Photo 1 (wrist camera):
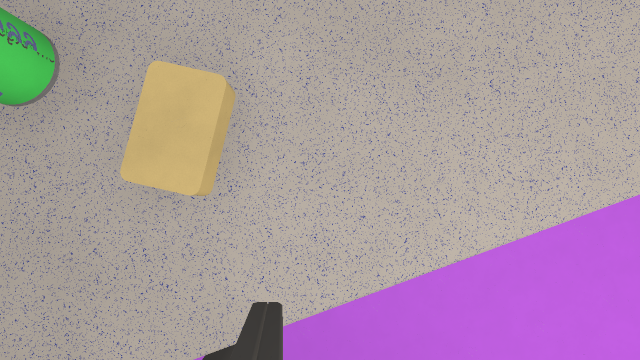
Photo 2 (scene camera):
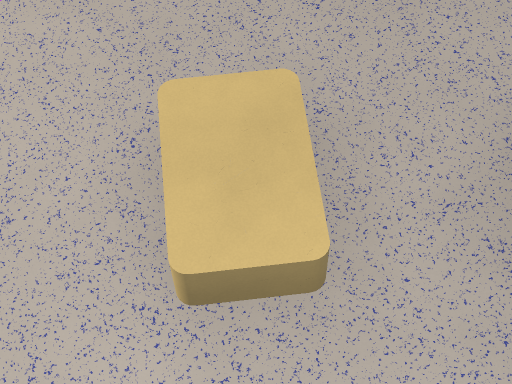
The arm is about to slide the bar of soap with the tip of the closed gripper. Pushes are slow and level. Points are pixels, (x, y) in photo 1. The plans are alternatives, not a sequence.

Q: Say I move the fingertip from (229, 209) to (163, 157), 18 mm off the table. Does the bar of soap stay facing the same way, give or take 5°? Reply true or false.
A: false

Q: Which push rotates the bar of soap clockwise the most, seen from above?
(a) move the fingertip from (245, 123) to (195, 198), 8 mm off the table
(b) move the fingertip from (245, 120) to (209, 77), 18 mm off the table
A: (a)

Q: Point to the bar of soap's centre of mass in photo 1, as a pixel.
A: (181, 131)

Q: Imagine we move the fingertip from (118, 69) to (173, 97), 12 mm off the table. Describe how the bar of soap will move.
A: It slides, and turns clockwise by about 10° (seen from above).

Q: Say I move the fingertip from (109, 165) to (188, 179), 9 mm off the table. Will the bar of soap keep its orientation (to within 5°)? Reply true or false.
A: false

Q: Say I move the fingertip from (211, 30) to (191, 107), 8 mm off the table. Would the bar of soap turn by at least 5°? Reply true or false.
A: false
